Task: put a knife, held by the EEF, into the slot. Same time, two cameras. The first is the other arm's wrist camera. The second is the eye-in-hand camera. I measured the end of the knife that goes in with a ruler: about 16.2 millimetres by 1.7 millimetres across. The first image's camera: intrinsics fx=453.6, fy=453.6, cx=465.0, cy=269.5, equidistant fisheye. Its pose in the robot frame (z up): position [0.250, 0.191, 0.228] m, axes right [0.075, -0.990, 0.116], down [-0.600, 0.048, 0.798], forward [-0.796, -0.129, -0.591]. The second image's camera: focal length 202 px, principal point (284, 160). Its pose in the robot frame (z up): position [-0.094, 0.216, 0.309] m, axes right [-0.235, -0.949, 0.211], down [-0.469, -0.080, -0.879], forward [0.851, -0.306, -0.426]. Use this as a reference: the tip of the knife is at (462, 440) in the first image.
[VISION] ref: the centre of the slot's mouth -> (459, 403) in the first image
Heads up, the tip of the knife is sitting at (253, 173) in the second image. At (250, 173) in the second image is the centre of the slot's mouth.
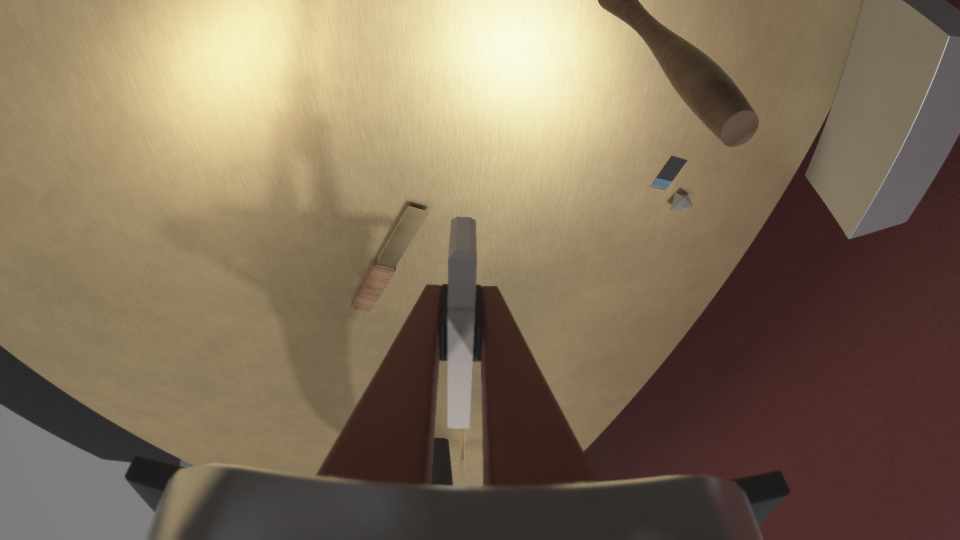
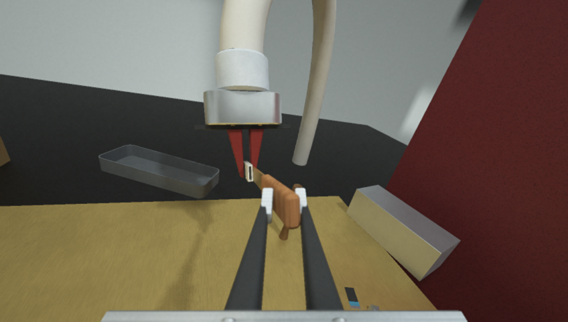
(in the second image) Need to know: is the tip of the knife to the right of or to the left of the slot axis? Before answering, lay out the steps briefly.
Tip at (253, 173), slot at (250, 173)
Gap along the axis ≈ 15.3 mm
Pushed straight in, it lands at (251, 171)
Its miss has a component of 1.1 px to the right
Scale that way ≈ 0.81 px/mm
Offset = 1.1 / 0.81 = 1.4 mm
Final answer: Right
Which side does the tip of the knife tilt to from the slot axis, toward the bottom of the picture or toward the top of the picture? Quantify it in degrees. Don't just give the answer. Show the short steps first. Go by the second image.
Tip at (253, 173)
50 mm back along its center line: (261, 181)
If it were straight, that would be at (261, 181)
The difference has a component of 0.0 px toward the bottom of the picture
At about 1.06 px/mm, that's 0.0 / 1.06 = 0.0 mm
Its back end leans asin(0.0 / 50) = 0° that way
Final answer: 0°
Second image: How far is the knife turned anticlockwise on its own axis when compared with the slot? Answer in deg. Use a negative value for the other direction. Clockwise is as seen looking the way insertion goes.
0
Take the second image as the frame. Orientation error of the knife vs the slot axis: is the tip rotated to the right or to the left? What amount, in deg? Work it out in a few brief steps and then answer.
Tip at (253, 173)
50 mm back along its center line: (261, 181)
If it were straight, that would be at (261, 181)
The difference has a component of 0.2 px to the right
At about 1.07 px/mm, that's 0.2 / 1.07 = 0.2 mm
Its back end leans asin(0.2 / 50) = 0° that way
Final answer: 0°
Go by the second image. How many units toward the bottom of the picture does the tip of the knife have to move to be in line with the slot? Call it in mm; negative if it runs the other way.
2.3
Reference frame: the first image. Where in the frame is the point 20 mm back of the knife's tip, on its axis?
(461, 474)
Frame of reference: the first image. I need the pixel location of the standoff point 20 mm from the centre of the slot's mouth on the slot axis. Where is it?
(458, 443)
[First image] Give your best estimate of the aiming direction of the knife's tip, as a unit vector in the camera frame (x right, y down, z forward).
[0.02, -0.86, -0.51]
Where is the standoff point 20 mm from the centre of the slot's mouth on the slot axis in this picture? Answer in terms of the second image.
(252, 176)
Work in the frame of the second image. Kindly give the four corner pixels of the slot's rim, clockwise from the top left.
(248, 166), (251, 166), (251, 180), (249, 180)
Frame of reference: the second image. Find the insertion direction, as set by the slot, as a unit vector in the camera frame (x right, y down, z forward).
[-0.30, -0.09, 0.95]
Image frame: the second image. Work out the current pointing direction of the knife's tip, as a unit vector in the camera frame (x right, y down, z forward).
[-0.30, -0.09, 0.95]
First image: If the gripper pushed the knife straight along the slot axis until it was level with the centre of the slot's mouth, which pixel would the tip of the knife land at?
(464, 408)
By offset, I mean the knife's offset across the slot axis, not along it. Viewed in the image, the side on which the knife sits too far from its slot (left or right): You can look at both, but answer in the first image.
Right
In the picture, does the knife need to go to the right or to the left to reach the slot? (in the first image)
It needs to go to the left.
